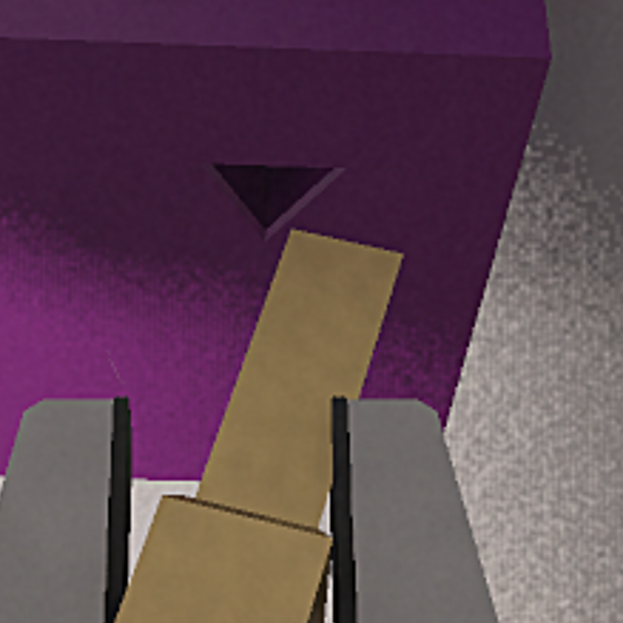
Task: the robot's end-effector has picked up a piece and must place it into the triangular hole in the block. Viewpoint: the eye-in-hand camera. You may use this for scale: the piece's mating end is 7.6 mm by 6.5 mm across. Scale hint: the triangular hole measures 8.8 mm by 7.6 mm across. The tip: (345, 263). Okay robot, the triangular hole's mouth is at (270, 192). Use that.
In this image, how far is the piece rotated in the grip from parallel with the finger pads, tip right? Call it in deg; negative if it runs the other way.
16
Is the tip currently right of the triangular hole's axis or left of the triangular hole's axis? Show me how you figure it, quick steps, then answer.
Tip at (345, 263), triangular hole at (270, 192)
Gap along the axis ≈ 10.1 mm
Pushed straight in, it lands at (340, 144)
Its miss has a component of 71.2 px right
Scale that way ≈ 14.24 px/mm
Offset = 71.2 / 14.24 = 5.0 mm
=> Right
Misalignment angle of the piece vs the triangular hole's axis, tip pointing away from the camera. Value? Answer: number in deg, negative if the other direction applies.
5
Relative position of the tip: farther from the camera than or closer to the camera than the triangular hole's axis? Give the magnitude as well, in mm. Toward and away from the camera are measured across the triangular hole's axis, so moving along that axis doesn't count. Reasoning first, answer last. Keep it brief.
Tip at (345, 263), triangular hole at (270, 192)
Gap along the axis ≈ 10.1 mm
Pushed straight in, it lands at (340, 144)
Its miss has a component of 45.1 px closer to the camera
Scale that way ≈ 9.01 px/mm
Offset = 45.1 / 9.01 = 5.0 mm
=> Closer, 5.0 mm
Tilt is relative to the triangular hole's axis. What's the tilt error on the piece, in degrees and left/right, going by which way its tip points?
16° right
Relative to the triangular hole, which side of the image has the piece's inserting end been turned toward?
Right
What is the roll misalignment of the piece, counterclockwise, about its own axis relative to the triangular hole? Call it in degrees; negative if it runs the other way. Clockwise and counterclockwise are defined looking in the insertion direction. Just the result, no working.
3
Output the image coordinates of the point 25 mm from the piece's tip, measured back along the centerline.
(241, 573)
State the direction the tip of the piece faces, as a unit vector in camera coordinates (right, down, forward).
[0.28, -0.78, 0.56]
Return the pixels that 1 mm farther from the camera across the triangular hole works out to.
8.7
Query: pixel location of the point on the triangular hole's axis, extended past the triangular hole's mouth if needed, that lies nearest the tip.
(272, 308)
